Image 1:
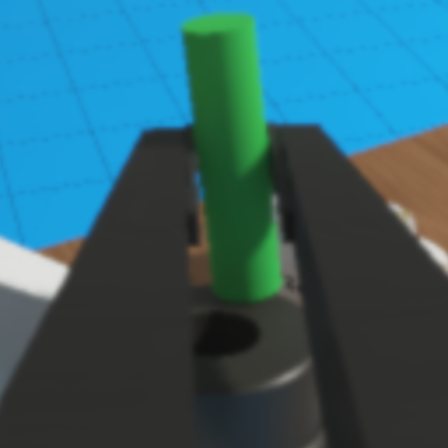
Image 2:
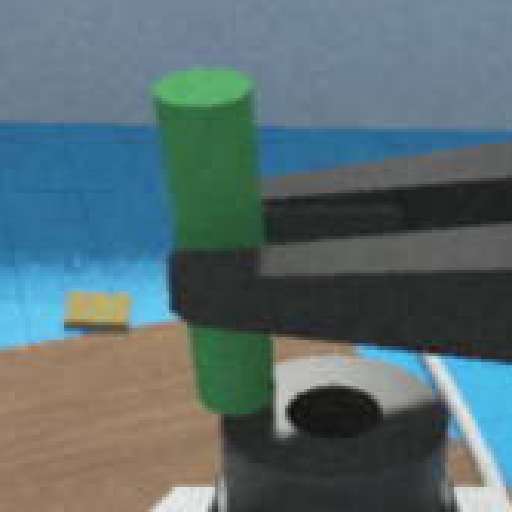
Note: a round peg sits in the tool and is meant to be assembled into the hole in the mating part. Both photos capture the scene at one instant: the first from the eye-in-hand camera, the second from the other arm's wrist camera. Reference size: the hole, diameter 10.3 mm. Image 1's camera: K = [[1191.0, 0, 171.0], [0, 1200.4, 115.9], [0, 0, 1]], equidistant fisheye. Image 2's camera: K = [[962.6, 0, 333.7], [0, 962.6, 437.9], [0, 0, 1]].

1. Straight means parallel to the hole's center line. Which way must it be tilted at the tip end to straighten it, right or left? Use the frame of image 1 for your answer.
left
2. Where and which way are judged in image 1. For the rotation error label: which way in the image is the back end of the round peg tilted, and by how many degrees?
Left, 6°
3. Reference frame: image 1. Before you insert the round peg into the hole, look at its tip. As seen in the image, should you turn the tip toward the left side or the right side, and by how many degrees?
The left side, 6 degrees
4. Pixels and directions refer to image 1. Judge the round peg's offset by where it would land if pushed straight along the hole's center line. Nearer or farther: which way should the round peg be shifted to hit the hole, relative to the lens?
Nearer
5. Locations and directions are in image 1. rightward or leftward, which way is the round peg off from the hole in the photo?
rightward
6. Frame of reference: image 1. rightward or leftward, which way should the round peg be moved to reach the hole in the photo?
leftward
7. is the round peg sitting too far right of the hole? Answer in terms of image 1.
yes
